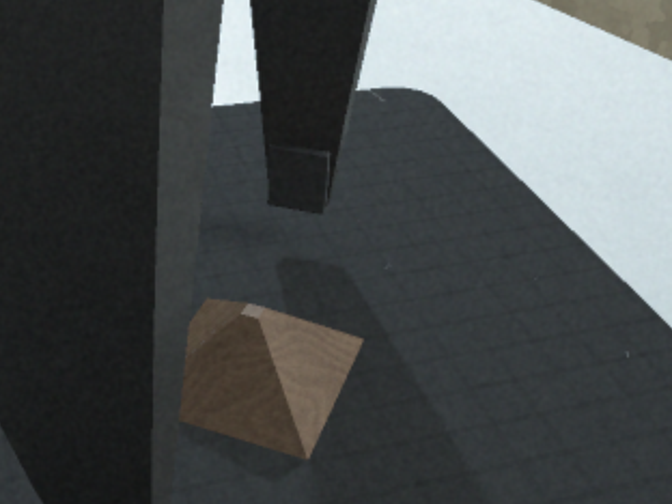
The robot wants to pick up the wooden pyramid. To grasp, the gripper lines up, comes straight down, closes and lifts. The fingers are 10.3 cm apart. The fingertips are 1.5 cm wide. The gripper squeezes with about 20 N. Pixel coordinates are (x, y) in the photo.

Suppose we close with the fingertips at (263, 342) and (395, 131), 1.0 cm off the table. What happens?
A finger hits the wooden pyramid on the way in.
